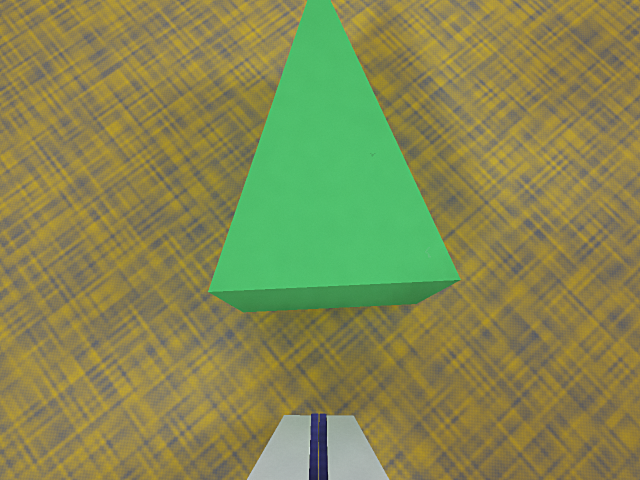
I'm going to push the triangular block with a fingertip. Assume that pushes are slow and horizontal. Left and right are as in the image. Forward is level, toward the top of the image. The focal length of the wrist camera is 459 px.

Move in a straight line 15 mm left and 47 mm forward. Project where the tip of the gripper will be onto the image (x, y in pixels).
(262, 235)

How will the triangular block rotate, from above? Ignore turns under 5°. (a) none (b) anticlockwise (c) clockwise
c

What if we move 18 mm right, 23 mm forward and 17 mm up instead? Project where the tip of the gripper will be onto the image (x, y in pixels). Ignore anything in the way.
(404, 323)

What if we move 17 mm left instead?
(246, 426)
